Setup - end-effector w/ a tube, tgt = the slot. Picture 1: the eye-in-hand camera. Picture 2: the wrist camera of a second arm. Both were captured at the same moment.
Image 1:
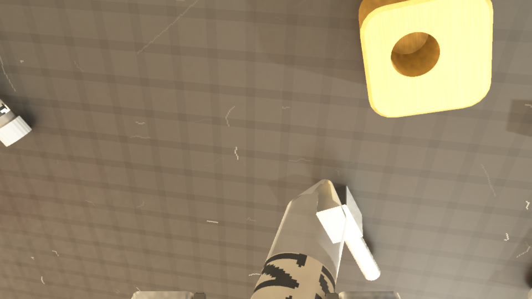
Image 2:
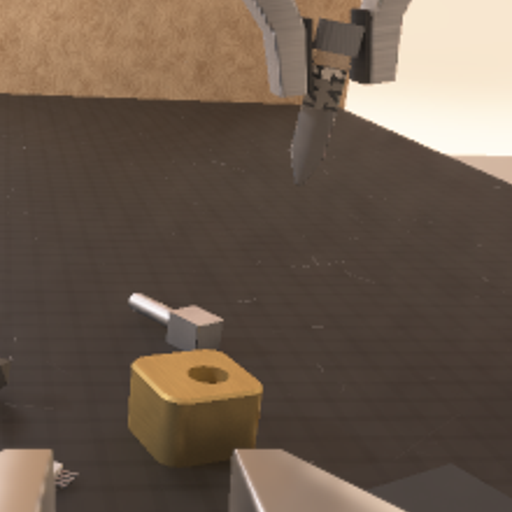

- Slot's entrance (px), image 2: [208, 374]

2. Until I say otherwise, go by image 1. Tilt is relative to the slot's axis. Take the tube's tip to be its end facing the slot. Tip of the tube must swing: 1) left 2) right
1

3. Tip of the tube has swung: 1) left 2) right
2
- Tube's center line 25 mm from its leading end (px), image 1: [297, 283]
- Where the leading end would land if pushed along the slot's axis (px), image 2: [272, 368]
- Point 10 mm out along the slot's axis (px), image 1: [419, 66]
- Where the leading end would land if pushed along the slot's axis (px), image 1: [334, 64]
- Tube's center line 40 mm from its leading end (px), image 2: [333, 54]
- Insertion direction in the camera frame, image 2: [-0.05, 0.89, 0.46]
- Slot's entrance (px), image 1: [415, 55]
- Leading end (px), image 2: [299, 184]
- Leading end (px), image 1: [325, 184]
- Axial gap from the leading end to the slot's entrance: 66.0 mm

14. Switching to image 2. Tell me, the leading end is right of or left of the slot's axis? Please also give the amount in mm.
Right, 22.5 mm

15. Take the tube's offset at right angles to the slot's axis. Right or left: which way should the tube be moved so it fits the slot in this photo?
left
